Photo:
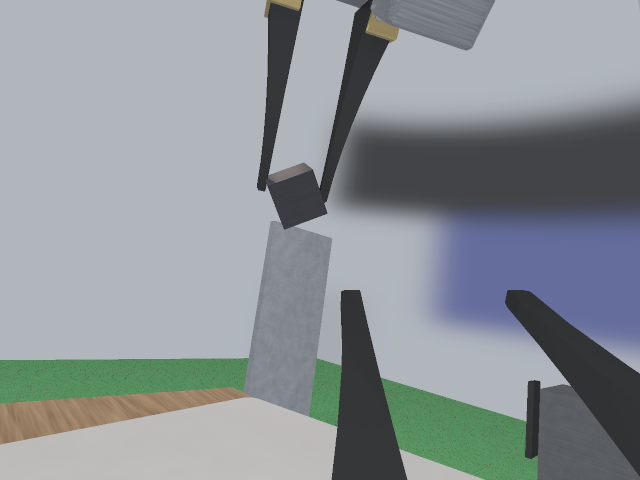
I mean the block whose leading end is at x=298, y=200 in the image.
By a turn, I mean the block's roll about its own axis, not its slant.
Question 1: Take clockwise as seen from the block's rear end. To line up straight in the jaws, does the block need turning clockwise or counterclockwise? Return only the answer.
Counterclockwise
